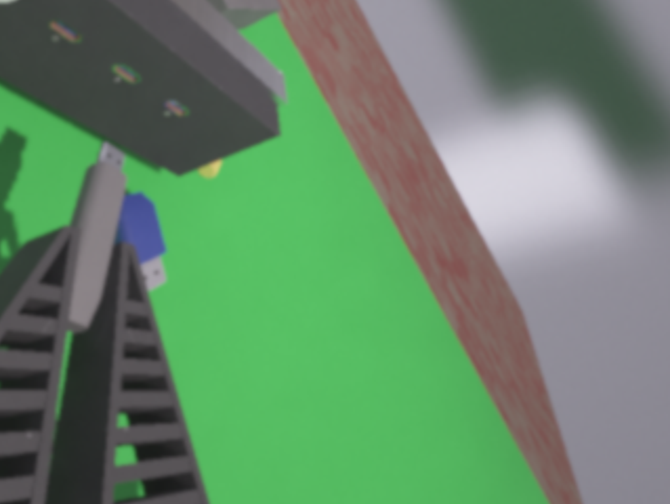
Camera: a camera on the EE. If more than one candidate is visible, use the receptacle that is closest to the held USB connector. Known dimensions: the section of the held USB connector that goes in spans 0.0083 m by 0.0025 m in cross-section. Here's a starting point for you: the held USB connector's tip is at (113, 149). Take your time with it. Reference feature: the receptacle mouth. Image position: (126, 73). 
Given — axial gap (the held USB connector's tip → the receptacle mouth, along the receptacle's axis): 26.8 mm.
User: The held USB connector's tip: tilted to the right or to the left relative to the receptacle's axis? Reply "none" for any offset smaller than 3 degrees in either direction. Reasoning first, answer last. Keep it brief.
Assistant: Tip at (113, 149)
30 mm back along its center line: (83, 264)
If it were straight, that would be at (92, 268)
The difference has a component of 10.0 px to the left
At about 4.66 px/mm, that's 10.0 / 4.66 = 2.1 mm
Its rear end leans asin(2.1 / 30) = 4° that way, so its tip points to the right
Answer: Right
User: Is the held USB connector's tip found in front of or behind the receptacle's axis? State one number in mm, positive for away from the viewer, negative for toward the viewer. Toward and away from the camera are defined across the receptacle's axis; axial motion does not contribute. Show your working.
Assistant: Tip at (113, 149), receptacle at (126, 73)
Gap along the axis ≈ 26.8 mm
Pushed straight in, it lands at (126, 73)
Its miss has a component of 0.5 px toward the viewer
Scale that way ≈ 2.02 px/mm
Offset = 0.5 / 2.02 = 0.2 mm
Answer: -0.2
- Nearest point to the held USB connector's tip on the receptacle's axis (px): (113, 150)
